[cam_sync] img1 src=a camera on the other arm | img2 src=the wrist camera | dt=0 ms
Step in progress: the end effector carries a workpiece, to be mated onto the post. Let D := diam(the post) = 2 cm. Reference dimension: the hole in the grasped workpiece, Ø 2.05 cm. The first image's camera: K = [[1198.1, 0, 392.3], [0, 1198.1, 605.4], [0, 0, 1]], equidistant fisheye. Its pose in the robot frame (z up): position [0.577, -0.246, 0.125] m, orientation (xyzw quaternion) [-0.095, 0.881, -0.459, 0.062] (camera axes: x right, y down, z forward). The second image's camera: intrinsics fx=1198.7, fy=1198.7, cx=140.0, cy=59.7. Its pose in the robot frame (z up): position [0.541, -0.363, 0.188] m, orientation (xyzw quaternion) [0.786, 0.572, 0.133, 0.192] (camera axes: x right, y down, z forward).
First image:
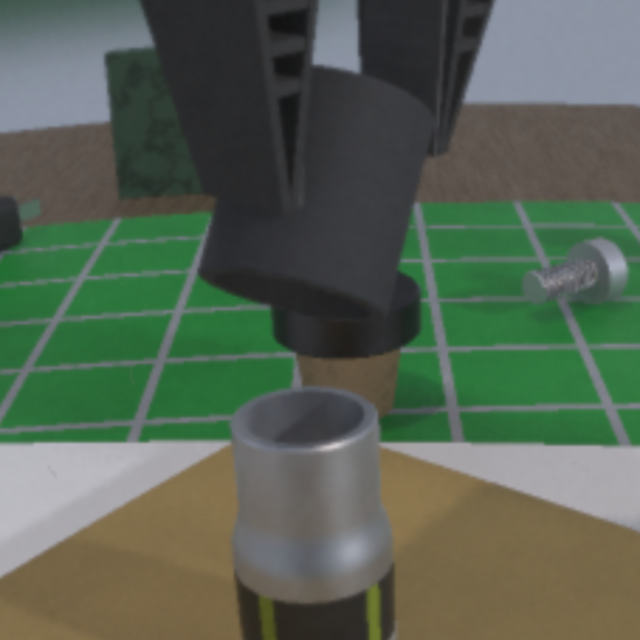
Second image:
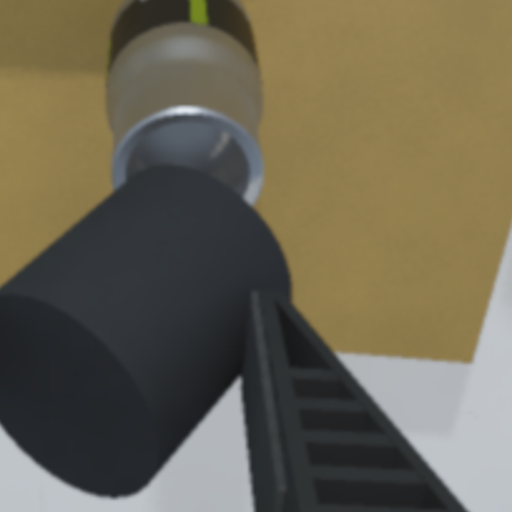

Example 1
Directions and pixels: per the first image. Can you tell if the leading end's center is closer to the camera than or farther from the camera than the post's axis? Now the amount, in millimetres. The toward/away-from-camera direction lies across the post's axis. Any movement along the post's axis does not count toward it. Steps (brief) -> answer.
The first image: leading end at (291, 296), post at (303, 416)
The second image: leading end at (200, 256), post at (187, 176)
Let g be the gap along the axis, d the offset away from the first image's camera, and s the offset to the right in the first image
s ≈ -0.7 mm
In the first image it looks 15.4 mm out along the axis: 0.9 g + 0.43 d = 15.4
In the second image it looks 1.1 mm across the axis (right is positive): -0.84 d - 0.55 s = 1.1
Solving: g = 17.5 mm, d = -0.9 mm
Answer: 0.9 mm closer
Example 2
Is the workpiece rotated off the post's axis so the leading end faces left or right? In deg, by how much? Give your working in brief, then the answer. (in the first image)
Leading end at (291, 296)
20 mm back along its center line: (328, 152)
If it were straight, that would be at (282, 145)
The difference has a component of 47.0 px right
At about 7.97 px/mm, that's 47.0 / 7.97 = 5.9 mm
Its back end leans asin(5.9 / 20) = 17° that way, so its leading end points left
Answer: 17° left
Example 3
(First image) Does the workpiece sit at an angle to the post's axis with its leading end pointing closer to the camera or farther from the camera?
closer
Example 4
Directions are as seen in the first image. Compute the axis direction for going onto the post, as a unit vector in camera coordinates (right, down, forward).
[0.02, 0.82, 0.57]
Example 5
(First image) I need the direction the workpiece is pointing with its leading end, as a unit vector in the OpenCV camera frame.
[-0.23, 0.97, 0.06]
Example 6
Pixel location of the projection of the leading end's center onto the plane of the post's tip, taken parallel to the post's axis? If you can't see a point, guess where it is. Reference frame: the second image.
(195, 176)
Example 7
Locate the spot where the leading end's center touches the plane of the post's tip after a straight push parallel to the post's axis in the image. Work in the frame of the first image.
(299, 419)
